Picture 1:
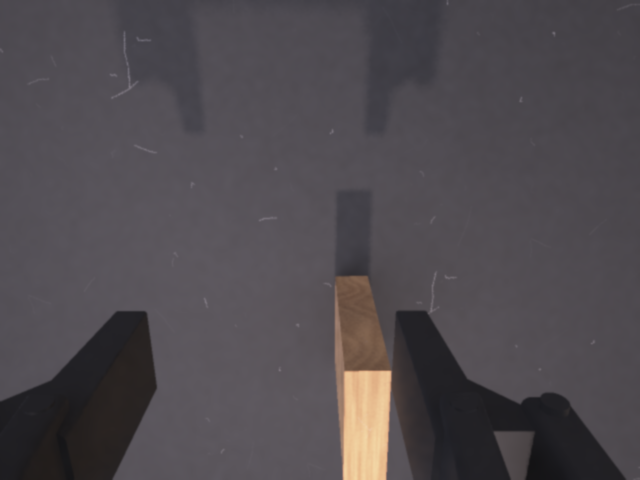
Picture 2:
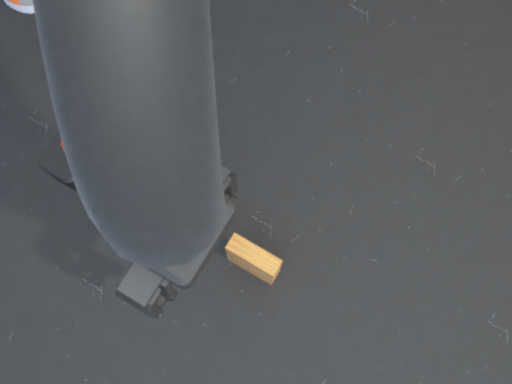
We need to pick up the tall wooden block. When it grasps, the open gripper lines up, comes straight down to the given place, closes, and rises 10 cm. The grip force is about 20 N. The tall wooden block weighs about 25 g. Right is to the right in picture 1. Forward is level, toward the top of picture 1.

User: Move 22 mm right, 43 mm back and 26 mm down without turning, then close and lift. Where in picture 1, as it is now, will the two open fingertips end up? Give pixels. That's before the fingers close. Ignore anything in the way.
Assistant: [261, 419] and [441, 418]

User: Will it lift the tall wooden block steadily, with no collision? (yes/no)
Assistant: no

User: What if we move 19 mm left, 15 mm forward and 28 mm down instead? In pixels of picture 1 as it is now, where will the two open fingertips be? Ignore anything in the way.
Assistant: [110, 252] and [316, 252]

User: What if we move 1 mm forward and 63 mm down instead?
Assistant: [206, 251] and [367, 251]

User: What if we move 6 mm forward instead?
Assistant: [148, 329] and [394, 328]

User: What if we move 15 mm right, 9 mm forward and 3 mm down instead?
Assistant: [211, 314] and [452, 313]

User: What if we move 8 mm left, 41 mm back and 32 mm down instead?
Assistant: [172, 403] and [347, 402]

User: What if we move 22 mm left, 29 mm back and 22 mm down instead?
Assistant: [114, 392] and [306, 391]
